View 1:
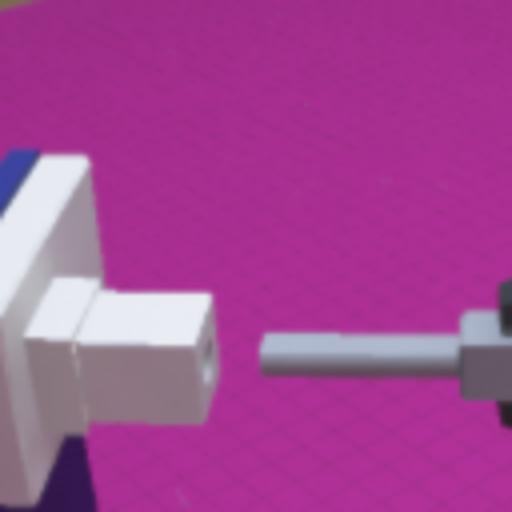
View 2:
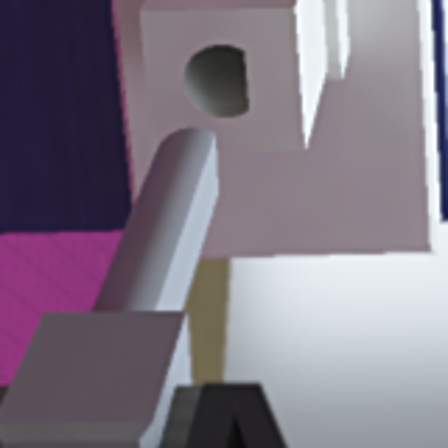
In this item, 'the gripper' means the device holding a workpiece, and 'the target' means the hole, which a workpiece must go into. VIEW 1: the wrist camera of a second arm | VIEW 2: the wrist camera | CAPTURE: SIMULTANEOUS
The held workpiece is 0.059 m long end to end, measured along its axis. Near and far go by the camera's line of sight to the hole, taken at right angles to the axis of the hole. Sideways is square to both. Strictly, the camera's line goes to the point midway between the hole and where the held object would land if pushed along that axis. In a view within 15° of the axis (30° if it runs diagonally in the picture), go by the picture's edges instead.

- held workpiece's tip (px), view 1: (263, 354)
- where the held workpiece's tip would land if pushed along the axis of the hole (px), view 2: (210, 123)
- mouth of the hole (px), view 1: (207, 359)
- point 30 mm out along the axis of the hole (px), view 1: (354, 363)
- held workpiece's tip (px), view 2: (194, 163)
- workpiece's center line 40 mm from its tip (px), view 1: (458, 356)
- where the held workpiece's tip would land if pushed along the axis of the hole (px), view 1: (213, 353)
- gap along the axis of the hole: 10.6 mm
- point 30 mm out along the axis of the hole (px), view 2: (174, 204)
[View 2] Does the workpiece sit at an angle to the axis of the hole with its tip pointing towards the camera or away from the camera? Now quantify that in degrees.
away, 1.0 degrees
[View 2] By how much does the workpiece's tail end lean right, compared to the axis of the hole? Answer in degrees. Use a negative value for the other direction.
0.9
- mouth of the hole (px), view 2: (223, 81)
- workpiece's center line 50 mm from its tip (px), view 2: (98, 433)
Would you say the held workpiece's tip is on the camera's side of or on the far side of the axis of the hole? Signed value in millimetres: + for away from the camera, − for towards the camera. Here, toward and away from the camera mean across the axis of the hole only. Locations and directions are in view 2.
6.0
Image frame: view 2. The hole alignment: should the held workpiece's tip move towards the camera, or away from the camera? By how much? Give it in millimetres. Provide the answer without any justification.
towards, 6.0 mm
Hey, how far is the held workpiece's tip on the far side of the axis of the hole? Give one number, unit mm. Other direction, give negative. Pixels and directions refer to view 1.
5.8
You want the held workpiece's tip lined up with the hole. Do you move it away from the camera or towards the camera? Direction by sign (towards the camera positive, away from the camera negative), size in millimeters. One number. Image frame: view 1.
5.8
